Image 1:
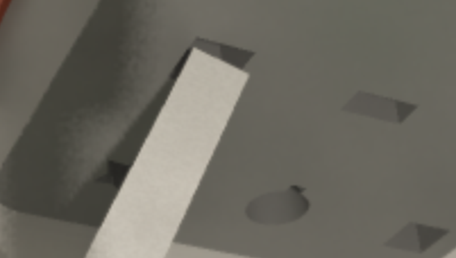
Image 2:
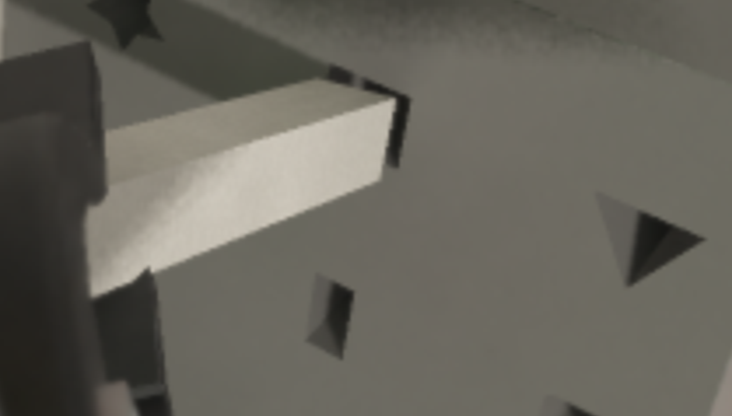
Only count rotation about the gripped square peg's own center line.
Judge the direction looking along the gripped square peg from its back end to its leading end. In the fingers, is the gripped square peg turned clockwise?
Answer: yes

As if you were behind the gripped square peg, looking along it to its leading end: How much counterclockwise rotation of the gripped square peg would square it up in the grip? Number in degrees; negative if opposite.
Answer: 15

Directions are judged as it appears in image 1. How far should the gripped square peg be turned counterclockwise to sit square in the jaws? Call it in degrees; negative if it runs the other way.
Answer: 15

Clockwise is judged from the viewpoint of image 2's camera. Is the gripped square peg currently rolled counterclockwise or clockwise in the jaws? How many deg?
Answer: clockwise, 15°
